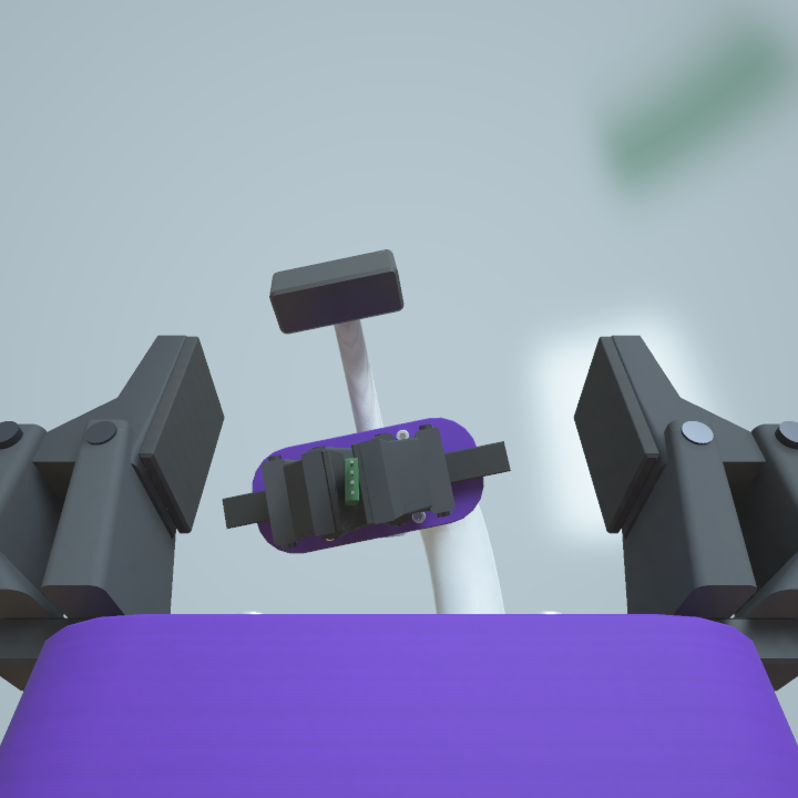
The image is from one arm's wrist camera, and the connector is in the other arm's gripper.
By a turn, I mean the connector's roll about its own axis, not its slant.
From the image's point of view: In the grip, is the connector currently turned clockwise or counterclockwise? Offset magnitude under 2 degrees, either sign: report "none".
Clockwise

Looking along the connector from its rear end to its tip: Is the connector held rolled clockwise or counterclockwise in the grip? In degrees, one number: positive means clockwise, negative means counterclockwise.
-9

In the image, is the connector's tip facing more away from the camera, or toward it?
Toward

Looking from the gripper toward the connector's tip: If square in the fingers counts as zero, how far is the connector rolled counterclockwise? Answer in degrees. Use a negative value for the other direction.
9

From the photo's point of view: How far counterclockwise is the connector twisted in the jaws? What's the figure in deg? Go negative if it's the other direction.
-9
